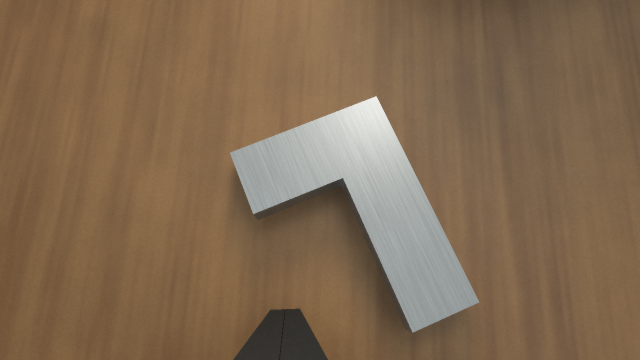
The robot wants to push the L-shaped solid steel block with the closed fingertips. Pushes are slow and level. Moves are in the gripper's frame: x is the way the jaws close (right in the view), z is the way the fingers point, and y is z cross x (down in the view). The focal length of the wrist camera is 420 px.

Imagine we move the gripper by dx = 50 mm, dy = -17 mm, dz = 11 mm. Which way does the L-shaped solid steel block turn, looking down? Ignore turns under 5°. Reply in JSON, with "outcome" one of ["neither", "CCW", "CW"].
{"outcome": "CCW"}

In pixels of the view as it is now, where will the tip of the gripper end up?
(439, 248)

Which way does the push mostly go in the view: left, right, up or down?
right

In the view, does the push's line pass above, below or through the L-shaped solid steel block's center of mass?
Below it

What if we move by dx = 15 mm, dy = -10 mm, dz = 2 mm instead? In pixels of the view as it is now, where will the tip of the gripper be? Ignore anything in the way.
(333, 285)
